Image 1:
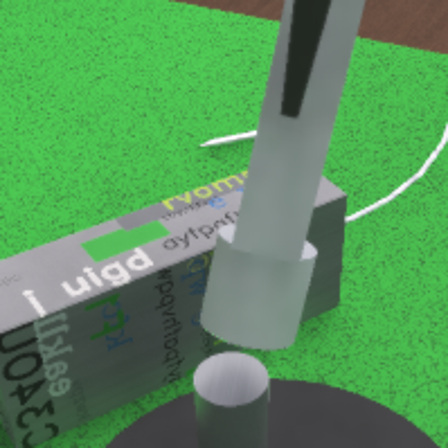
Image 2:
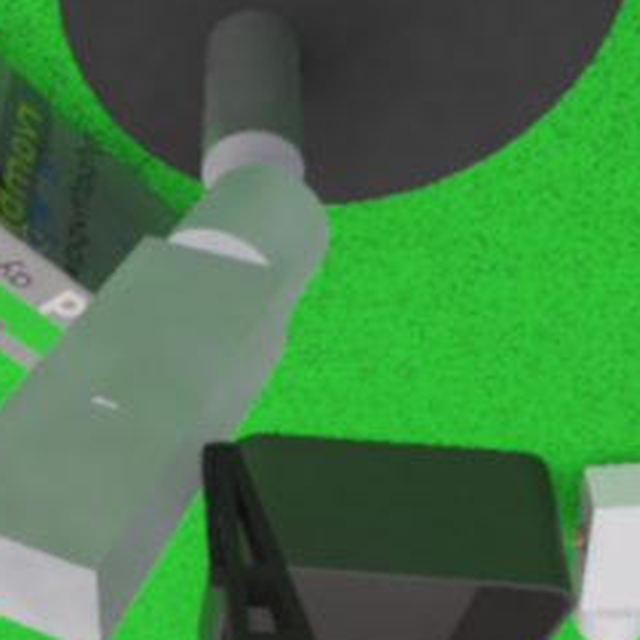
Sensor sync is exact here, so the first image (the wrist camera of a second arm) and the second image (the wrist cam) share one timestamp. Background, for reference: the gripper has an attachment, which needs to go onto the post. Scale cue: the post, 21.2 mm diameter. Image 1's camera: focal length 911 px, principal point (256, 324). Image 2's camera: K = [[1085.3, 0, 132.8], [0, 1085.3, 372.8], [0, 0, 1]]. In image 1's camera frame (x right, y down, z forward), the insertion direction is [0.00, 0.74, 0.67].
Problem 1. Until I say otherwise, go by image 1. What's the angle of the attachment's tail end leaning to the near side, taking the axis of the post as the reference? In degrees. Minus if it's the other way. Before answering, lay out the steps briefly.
If it were straight, the attachment would be seen about 47° from end-on
It's seen about 68° from end-on
Its tail end leans 68 - 47 = 21° to the far side, so its leading end points to the near side
=> -21

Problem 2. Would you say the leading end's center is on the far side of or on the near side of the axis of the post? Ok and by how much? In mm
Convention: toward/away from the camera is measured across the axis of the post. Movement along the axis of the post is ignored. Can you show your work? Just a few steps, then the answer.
Image 1: leading end at (247, 329), post at (231, 378)
Image 2: leading end at (265, 224), post at (252, 172)
Let g be the gap along the axis, d the offset away from image 1's camera, and s the offset to the right in image 1
s ≈ 4.8 mm
In image 1 it looks 12.8 mm out along the axis: 0.7 g + 0.72 d - 0.01 s = 12.8
In image 2 it looks 2.4 mm across the axis (right is positive): -0.99 d - 0.12 s = 2.4
Solving: g = 21.4 mm, d = -3.0 mm
=> Near side, 3.0 mm

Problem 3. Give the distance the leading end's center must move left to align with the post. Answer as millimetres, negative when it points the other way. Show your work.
Leading end at (247, 329), post at (231, 378)
Gap along the axis ≈ 21.5 mm
Pushed straight on, it lands at (248, 385)
Its miss has a component of 17.0 px right
Scale that way ≈ 3.56 px/mm
Offset = 17.0 / 3.56 = 4.8 mm
=> 4.8

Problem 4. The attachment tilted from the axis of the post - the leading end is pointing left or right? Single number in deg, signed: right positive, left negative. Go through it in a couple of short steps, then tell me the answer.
Leading end at (247, 329)
50 mm back along its center line: (290, 144)
If it were straight, that would be at (245, 167)
The difference has a component of 48.5 px right
At about 4.24 px/mm, that's 48.5 / 4.24 = 11.4 mm
Its tail end leans asin(11.4 / 50) = 13° that way, so its leading end points left
=> -13
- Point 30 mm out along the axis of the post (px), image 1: (228, 297)
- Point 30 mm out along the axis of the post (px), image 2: (253, 274)
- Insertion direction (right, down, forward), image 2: [0.07, -0.77, 0.63]
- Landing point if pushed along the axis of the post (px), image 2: (264, 153)
